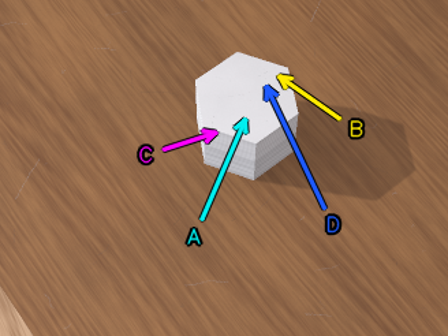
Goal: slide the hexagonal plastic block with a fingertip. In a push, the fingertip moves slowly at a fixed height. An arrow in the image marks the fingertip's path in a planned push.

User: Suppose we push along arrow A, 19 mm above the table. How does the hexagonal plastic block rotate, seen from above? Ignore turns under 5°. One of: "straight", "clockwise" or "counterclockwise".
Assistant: straight
